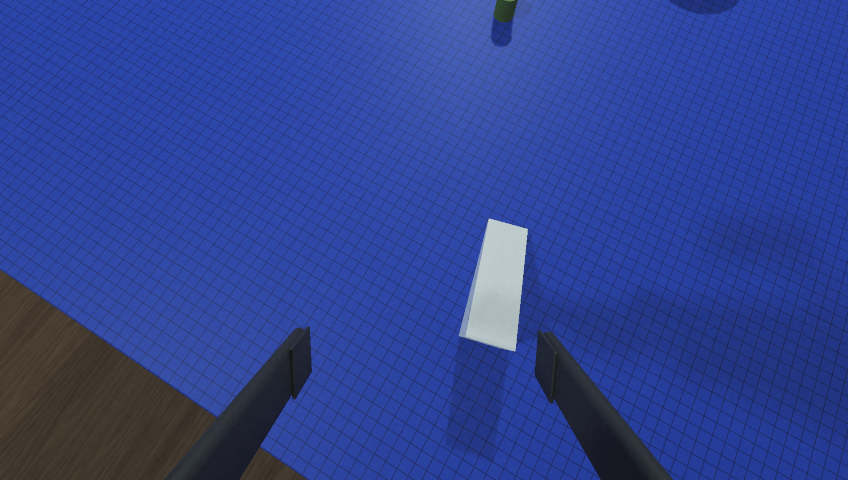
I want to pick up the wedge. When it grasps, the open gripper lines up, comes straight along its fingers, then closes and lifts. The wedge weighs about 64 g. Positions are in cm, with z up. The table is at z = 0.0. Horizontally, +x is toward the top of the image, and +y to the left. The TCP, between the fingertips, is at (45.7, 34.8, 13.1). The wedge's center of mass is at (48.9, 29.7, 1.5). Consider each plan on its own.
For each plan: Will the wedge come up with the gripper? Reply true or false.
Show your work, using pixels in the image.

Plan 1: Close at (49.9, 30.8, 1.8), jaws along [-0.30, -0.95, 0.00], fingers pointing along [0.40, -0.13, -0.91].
Open fingertips: (421, 263) and (535, 299)
Their height above the table: 1.8 cm
Way in: clear.
The fingers overlap it by 2.2 cm from their tips.
Width at the pads: 3.1 cm
Once gripped, the pads press on it head-on.
Weight: about 64 g
Center of mass: (493, 296)
The pads can hold that.
Answer: true

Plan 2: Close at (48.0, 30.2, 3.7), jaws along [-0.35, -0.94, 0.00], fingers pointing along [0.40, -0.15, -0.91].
Open fingertips: (432, 283) and (556, 329)
Their height above the table: 3.7 cm
Way in: clear.
The fingers overlap it by 0.6 cm from their tips.
Width at the pads: 3.2 cm
Once gripped, the pads press on it head-on.
Weight: about 64 g
Center of mass: (493, 296)
The pads can hold that.
Answer: true

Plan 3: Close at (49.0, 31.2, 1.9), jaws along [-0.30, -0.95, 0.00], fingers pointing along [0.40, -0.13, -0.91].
Open fingertips: (415, 276) and (531, 312)
Their height above the table: 1.9 cm
Way in: clear.
The fingers overlap it by 2.7 cm from their tips.
Width at the pads: 3.1 cm
Once gripped, the pads press on it head-on.
Weight: about 64 g
Center of mass: (493, 296)
The pads can hold that.
Answer: true

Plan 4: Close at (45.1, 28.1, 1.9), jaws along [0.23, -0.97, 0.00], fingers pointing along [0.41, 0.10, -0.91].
Open fingertips: (460, 366) and (579, 336)
Their height above the table: 1.9 cm
Way in: clear.
The fingers overlap it by 1.0 cm from their tips.
They only catch its edge, so the first finger pushes it aside.
Answer: false

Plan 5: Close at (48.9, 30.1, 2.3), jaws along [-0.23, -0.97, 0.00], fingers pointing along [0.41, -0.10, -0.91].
Open fingertips: (429, 280) and (549, 308)
Their height above the table: 2.3 cm
Way in: clear.
The fingers overlap it by 2.0 cm from their tips.
Width at the pads: 3.2 cm
Once gripped, the pads press on it head-on.
Weight: about 64 g
Center of mass: (493, 296)
The pads can hold that.
Answer: true
